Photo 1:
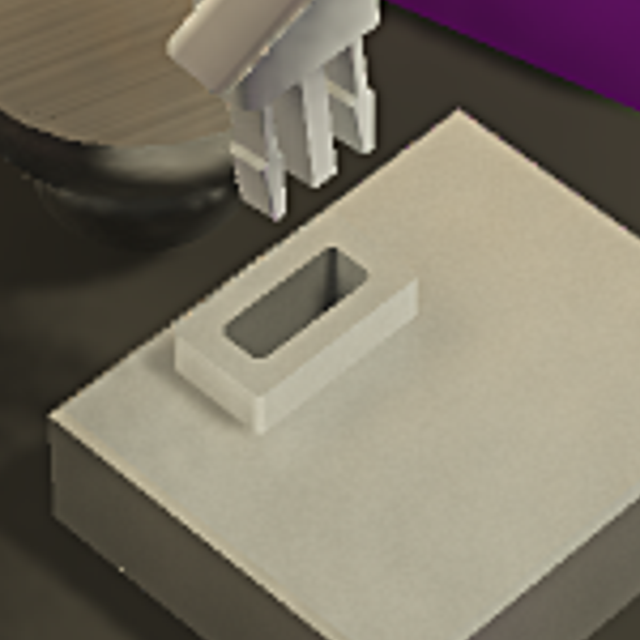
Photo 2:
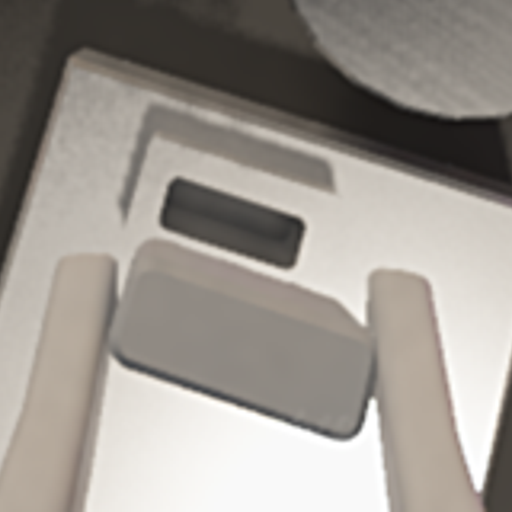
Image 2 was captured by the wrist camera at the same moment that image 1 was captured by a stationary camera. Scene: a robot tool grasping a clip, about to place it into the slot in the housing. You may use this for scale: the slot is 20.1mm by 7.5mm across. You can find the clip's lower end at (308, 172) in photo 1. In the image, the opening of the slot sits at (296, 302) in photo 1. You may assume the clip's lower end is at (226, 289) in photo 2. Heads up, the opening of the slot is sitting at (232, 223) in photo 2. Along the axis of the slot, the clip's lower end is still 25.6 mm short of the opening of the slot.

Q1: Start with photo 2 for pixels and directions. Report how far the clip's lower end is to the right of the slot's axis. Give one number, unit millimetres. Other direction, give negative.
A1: -0.8
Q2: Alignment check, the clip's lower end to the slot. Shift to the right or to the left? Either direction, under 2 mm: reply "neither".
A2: neither
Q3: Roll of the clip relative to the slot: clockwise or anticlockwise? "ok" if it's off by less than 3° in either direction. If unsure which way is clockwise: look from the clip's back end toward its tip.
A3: ok
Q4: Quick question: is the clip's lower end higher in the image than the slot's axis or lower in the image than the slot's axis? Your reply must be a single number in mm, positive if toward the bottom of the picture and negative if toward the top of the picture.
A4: 2.3
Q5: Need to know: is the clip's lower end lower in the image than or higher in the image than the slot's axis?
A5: Lower
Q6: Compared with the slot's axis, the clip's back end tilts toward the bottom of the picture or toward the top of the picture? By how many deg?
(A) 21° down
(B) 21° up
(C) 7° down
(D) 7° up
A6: D
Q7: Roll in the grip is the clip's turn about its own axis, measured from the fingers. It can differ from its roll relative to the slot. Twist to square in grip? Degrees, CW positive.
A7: -15°
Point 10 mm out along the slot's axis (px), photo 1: (295, 248)
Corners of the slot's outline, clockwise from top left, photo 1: (217, 330), (331, 243), (374, 275), (259, 363)
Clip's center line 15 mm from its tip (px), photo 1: (296, 78)
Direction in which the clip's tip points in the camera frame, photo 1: [0.09, 0.82, 0.57]
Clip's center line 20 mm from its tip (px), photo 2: (234, 316)
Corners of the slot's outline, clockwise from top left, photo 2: (170, 173), (309, 219), (294, 274), (155, 227)
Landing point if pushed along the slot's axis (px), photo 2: (226, 240)
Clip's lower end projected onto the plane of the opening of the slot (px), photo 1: (309, 313)
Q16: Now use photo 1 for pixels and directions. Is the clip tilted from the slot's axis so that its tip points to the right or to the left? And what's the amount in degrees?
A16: 5° right
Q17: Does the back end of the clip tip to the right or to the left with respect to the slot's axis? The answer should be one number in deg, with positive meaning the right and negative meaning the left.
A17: -5
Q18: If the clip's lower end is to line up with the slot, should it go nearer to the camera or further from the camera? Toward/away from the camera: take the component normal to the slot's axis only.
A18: Further
